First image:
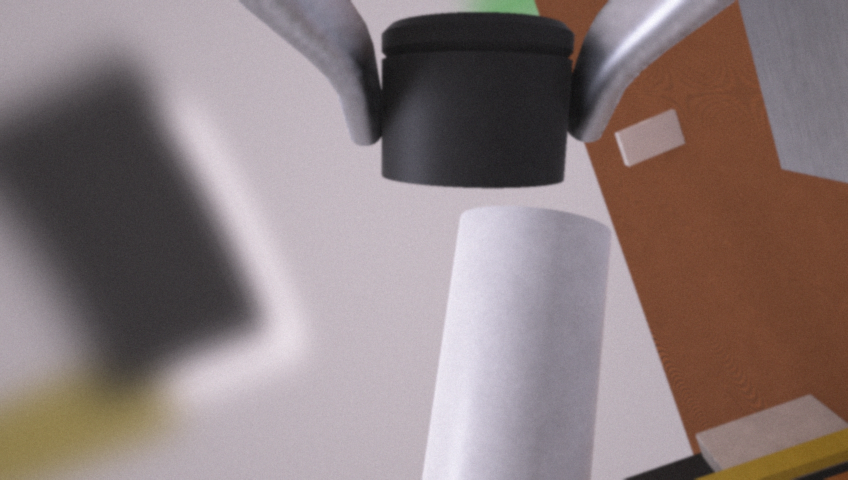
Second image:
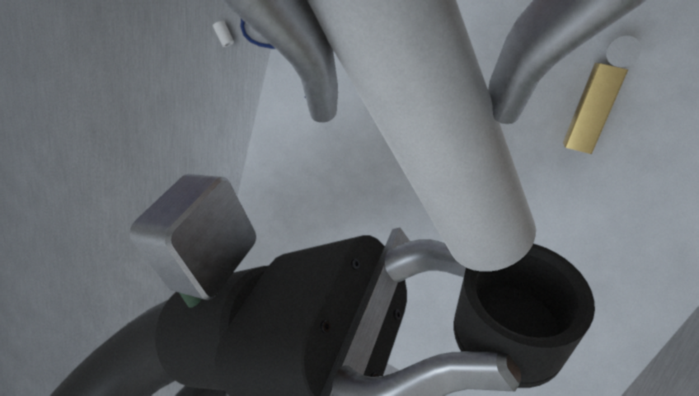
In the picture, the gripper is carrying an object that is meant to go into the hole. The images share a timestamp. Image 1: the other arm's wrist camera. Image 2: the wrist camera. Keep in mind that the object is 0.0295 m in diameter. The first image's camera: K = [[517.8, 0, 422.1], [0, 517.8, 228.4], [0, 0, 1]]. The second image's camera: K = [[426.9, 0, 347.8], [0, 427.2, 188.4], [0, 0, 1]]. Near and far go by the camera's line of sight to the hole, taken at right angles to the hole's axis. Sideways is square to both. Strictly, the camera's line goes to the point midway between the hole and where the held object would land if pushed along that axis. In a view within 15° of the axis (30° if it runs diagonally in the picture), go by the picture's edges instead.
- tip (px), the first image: x=533, y=227
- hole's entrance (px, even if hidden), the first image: x=471, y=175
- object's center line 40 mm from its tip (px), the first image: x=509, y=436
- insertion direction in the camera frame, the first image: [0.02, -0.98, -0.21]
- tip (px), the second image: x=490, y=234
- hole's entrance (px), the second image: x=527, y=288
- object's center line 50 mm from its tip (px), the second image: x=439, y=125
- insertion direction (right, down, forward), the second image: [0.05, 0.72, 0.69]
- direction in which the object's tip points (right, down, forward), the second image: [0.47, 0.66, 0.58]
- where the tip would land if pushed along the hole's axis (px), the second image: x=485, y=249
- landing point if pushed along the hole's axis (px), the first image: x=536, y=185
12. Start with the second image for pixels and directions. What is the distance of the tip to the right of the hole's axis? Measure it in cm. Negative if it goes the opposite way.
-1.6
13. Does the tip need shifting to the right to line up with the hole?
yes
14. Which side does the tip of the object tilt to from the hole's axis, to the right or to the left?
right
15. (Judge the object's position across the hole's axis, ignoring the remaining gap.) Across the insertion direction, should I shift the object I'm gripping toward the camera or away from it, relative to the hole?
I should shift it toward the camera.
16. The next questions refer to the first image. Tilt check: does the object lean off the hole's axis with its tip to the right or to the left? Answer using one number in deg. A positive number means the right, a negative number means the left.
+4
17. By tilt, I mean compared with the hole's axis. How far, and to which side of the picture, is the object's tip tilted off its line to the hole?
4° to the right
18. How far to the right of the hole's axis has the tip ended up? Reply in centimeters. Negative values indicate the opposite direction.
+1.4
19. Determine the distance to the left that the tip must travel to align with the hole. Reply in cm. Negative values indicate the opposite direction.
+1.4
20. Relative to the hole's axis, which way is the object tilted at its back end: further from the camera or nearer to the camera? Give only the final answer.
nearer
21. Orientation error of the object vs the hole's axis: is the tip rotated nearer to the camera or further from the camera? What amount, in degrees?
further, 25°
